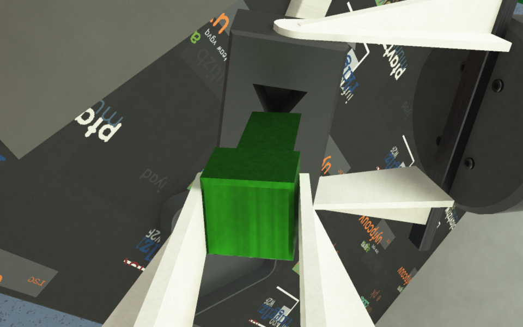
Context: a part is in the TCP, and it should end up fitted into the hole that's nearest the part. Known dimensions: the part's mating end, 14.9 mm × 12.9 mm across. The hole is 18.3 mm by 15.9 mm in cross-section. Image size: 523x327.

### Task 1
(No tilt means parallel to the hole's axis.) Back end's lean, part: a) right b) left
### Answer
b
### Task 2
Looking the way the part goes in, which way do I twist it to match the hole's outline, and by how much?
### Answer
Clockwise, 9°
